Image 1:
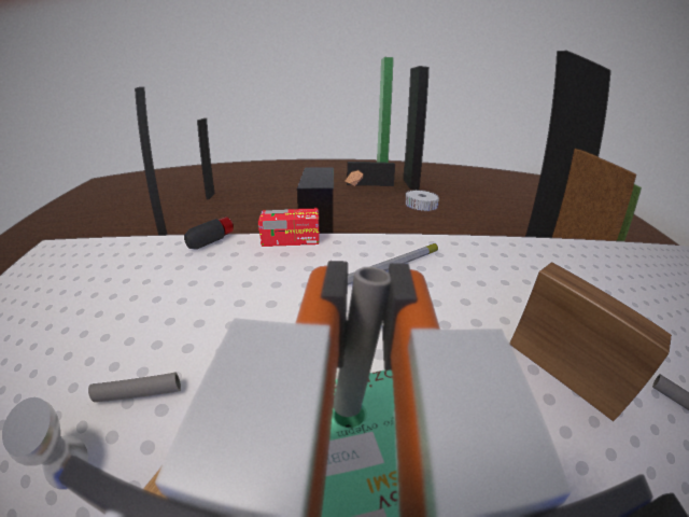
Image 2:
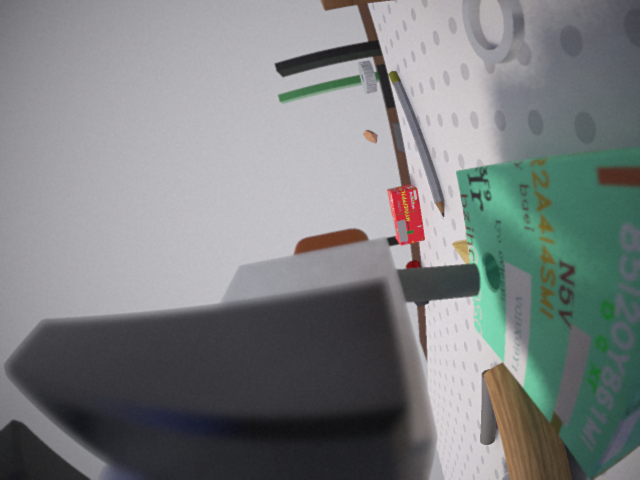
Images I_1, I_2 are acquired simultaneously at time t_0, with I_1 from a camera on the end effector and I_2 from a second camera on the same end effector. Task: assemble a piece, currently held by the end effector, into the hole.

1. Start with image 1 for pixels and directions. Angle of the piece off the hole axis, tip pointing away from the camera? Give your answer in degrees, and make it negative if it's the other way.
-7

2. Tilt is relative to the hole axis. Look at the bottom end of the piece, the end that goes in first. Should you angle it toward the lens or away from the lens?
away

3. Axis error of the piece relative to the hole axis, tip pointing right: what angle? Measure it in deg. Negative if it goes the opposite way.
-6

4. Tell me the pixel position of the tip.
[347, 406]

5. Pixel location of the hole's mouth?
[349, 413]

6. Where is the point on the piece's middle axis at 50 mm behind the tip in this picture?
[370, 291]

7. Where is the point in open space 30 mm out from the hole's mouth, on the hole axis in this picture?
[352, 365]

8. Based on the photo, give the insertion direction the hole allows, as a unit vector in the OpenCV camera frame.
[-0.02, 0.86, 0.50]

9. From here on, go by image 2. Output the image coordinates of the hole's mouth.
[490, 272]

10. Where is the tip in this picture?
[474, 279]

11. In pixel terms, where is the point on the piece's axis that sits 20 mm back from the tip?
[414, 285]

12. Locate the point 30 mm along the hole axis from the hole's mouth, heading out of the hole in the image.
[402, 295]

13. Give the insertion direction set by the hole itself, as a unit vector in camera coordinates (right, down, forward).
[0.97, -0.21, -0.13]

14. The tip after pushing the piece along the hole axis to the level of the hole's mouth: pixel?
[490, 275]

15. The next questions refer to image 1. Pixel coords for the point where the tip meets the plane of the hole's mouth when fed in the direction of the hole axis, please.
[346, 413]

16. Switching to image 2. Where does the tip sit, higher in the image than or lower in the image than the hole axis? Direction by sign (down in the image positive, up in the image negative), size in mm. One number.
+0.9
